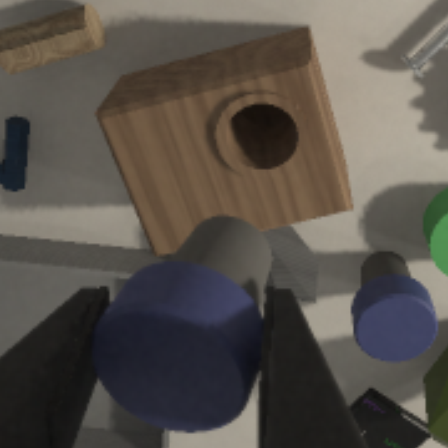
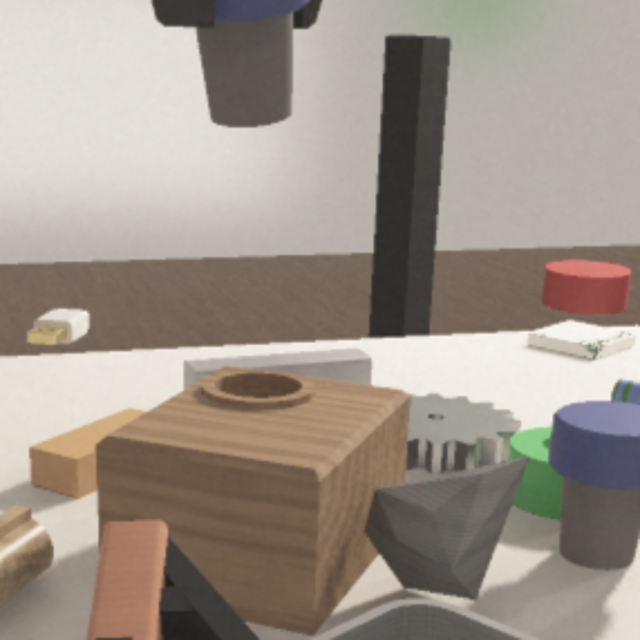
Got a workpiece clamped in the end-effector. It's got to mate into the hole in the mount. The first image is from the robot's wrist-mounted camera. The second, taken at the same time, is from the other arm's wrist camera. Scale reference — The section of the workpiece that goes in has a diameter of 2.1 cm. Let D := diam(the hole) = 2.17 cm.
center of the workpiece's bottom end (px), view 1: (230, 251)
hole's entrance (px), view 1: (262, 137)
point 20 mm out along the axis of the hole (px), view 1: (259, 166)
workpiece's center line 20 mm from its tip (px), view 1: (199, 312)
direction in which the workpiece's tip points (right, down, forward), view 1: [0.22, -0.44, 0.87]
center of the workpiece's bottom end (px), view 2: (251, 115)
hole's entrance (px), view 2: (258, 384)
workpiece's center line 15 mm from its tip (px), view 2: (245, 45)
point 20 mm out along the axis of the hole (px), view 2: (260, 304)
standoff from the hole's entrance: 64 mm
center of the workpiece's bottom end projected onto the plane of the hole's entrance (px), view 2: (246, 388)
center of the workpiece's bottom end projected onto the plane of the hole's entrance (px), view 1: (248, 135)
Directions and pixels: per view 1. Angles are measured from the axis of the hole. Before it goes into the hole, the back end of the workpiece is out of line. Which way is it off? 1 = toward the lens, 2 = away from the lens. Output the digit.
2
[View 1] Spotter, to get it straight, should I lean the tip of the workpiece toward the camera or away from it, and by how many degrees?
Away from the camera, 5°
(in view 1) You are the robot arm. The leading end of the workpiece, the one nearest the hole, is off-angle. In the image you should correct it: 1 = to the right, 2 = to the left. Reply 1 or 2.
2
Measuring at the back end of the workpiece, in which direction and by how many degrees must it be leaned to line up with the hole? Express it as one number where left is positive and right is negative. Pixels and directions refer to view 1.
-12°
